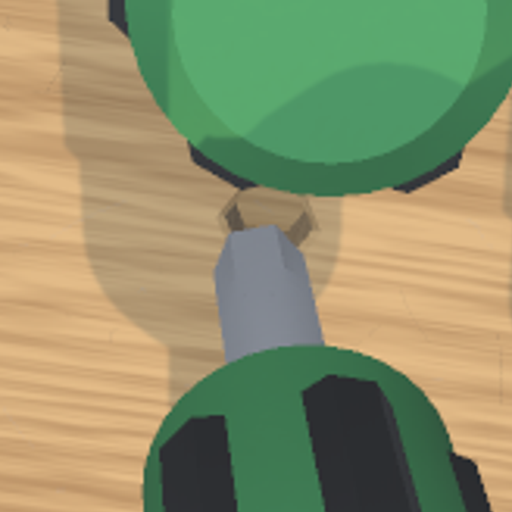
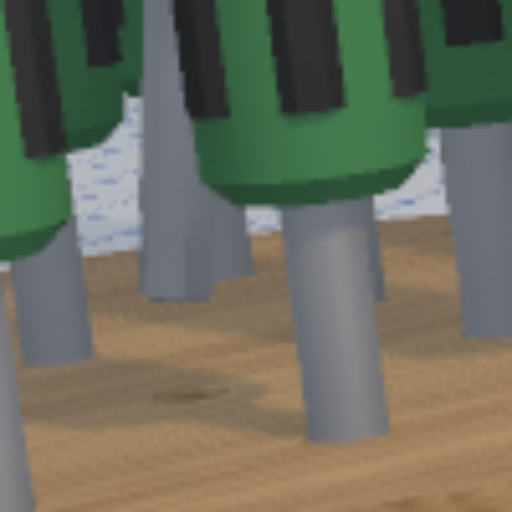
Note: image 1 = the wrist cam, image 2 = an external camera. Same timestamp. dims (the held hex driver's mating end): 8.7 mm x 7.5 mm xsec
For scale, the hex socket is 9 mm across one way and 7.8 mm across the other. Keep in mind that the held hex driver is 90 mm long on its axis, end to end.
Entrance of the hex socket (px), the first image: (268,224)
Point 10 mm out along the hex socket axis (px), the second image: (182,308)
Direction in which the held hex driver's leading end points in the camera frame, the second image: [-0.07, 0.98, 0.19]
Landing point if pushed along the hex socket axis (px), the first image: (261,224)
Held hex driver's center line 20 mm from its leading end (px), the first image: (277,363)
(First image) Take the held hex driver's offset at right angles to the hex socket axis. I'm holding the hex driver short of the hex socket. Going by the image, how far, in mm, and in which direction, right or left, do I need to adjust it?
0.7 mm, right
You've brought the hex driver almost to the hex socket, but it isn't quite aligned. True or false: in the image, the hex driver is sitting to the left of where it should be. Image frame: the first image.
True
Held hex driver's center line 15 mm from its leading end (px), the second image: (178,168)
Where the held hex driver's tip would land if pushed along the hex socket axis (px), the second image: (188,394)
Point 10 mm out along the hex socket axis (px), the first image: (265,257)
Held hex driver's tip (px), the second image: (175,297)
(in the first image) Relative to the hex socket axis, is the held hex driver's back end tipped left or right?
Right
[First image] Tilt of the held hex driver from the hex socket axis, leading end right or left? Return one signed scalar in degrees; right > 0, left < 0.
-7.0
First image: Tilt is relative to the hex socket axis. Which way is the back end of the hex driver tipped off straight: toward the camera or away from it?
The back end is tipped away from the camera.
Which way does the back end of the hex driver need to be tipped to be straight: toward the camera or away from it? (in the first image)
The back end needs to be tipped toward the camera.
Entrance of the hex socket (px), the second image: (193,393)
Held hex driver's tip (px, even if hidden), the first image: (258,261)
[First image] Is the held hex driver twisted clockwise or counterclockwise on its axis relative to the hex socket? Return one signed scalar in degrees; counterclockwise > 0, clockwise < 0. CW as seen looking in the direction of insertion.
+17.8
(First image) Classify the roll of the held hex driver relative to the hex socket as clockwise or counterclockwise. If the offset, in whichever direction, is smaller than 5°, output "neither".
Counterclockwise
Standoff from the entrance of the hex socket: 11.4 mm
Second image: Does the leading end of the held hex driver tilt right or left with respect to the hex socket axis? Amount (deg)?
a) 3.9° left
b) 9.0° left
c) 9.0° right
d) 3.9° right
b
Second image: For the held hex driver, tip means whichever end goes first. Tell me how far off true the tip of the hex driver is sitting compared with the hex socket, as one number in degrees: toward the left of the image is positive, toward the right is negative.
9.0°
